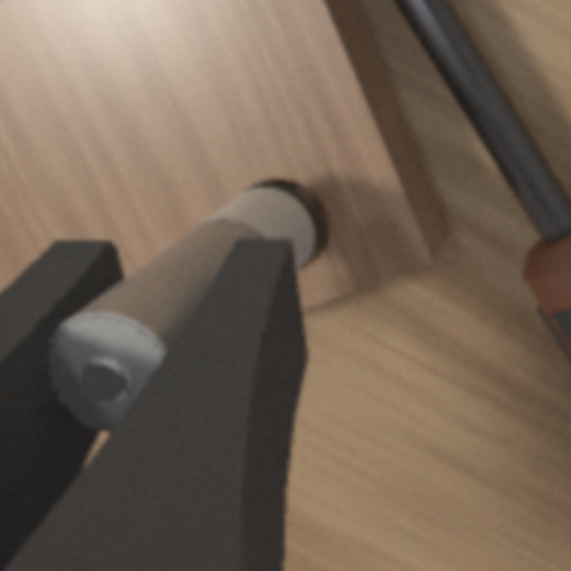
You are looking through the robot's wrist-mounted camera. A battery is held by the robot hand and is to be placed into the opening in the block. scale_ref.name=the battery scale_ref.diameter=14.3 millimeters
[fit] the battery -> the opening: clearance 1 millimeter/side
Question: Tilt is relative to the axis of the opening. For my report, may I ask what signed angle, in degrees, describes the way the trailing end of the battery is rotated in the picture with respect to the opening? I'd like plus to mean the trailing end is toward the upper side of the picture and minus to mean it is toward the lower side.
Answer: -4°
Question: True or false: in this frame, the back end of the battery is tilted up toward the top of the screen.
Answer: False
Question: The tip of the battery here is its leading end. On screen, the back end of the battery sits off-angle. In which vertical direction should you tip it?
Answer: Up
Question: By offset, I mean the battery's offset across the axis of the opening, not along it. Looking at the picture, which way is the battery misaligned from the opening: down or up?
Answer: Up
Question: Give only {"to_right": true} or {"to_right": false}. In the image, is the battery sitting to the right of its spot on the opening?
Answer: {"to_right": true}
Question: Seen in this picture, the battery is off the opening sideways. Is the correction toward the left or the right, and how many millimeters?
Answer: Toward the left, 3 mm
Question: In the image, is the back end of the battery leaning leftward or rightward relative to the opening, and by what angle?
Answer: Leftward, 2°
